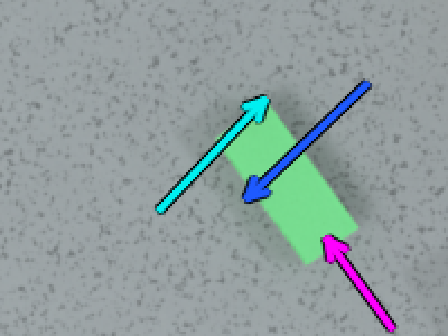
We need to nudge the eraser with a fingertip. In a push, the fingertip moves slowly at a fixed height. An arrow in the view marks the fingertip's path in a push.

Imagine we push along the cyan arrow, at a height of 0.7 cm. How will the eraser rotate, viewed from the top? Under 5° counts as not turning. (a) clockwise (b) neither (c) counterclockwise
a
